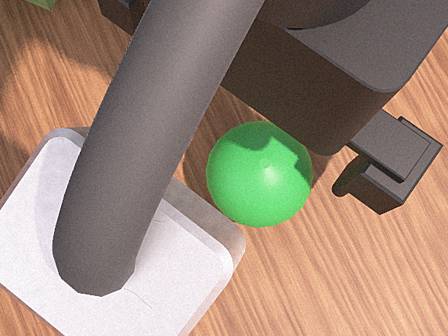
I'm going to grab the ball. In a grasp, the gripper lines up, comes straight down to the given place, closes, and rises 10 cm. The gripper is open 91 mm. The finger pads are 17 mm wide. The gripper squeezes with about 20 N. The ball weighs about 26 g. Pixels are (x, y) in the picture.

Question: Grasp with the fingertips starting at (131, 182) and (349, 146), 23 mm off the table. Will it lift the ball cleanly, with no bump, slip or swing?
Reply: Yes
